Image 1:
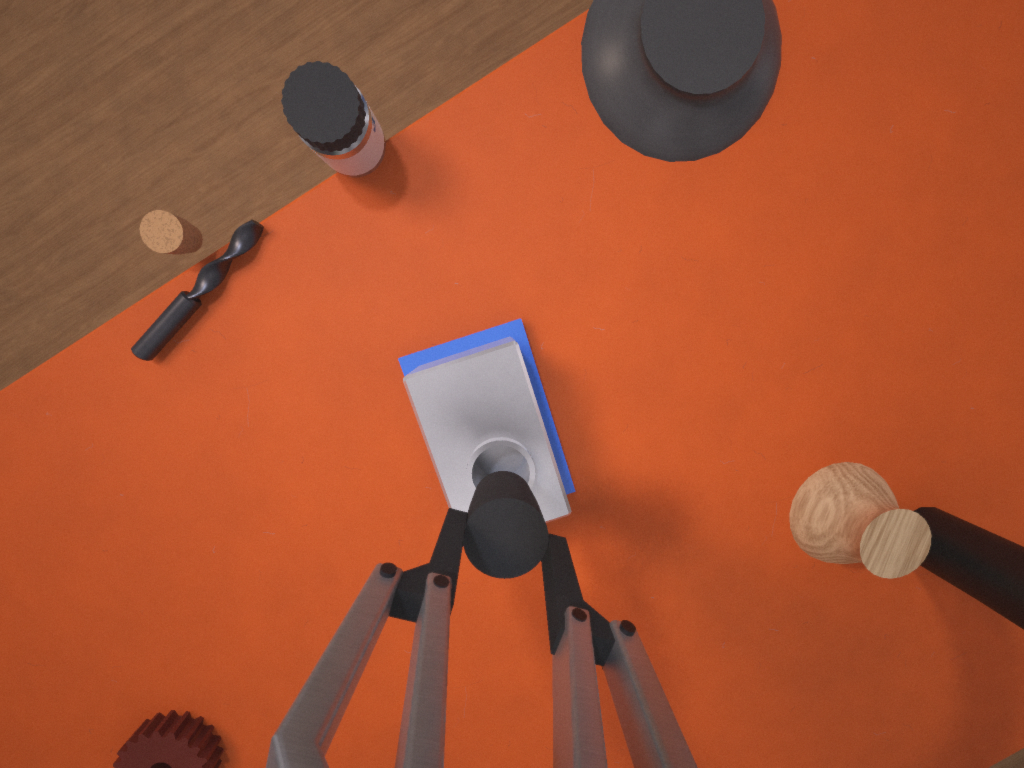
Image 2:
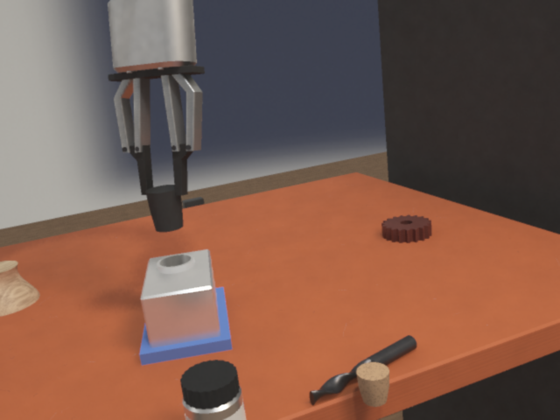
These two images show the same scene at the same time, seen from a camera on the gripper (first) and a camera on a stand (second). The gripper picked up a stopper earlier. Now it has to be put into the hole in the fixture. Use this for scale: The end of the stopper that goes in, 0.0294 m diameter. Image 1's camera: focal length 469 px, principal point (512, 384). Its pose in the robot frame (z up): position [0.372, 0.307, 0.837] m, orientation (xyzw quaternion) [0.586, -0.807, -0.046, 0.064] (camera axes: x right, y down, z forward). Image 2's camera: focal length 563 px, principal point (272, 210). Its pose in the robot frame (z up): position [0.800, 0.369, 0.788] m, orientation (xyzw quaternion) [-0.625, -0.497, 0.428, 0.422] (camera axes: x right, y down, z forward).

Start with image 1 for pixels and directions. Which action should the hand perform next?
It's lined up and straight, so guide it straight in.
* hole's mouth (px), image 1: (500, 473)
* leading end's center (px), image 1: (502, 498)
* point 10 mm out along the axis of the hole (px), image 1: (501, 480)
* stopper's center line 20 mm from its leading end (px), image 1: (504, 518)
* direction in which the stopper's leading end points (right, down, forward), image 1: [-0.05, -0.15, 0.99]
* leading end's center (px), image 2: (169, 227)
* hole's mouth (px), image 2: (175, 260)
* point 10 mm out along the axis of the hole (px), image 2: (173, 250)
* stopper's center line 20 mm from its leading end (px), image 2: (165, 207)
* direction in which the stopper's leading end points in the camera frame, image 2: [0.12, 0.95, 0.28]
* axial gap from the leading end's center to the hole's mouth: 33 mm
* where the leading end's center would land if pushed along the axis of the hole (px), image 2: (175, 260)
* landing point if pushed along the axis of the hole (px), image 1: (500, 473)
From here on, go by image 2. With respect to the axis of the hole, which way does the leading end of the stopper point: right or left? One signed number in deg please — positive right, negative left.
0
